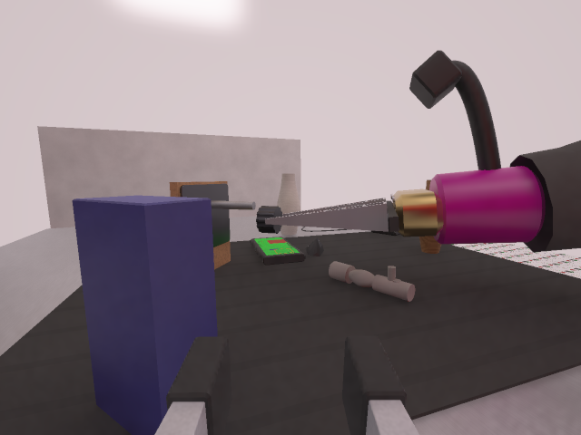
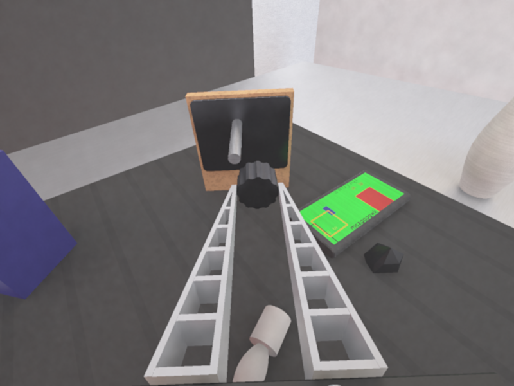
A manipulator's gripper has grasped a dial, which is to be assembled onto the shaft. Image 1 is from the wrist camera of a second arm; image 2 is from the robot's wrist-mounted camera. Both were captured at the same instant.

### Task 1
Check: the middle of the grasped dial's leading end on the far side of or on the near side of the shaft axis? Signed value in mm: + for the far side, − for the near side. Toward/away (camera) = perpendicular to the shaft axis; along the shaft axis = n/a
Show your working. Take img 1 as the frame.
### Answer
Img 1: leading end at (261, 219), shaft at (253, 205)
Img 2: leading end at (257, 177), shaft at (234, 158)
Let g be the gap along the axis, d the offset away from img 1's camera, and s the offset downward in img 1
s ≈ 12.7 mm
In img 1 it looks 7.8 mm out along the axis: 0.9 g + 0.43 d - 0.01 s = 7.8
In img 2 it looks 16.1 mm across the axis (right is positive): 1.0 d + 0.03 s = 16.1
Solving: g = 1.3 mm, d = 15.7 mm
=> 15.7
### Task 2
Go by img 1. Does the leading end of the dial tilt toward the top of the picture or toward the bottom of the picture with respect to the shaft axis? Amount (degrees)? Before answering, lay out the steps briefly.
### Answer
Leading end at (261, 219)
10 mm back along its center line: (271, 219)
If it were straight, that would be at (271, 219)
The difference has a component of 0.0 px toward the top of the picture
At about 1.03 px/mm, that's 0.0 / 1.03 = 0.0 mm
Its rear end leans asin(0.0 / 10) = 0° that way
=> 0°
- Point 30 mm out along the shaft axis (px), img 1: (284, 206)
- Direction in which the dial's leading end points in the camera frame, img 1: [-0.95, -0.03, 0.31]
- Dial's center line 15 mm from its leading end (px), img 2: (257, 191)
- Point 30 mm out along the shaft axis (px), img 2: (232, 188)
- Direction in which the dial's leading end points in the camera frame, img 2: [-0.02, -0.65, 0.76]
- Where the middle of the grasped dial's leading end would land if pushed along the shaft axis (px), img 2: (256, 176)
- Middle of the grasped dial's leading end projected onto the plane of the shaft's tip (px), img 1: (260, 219)
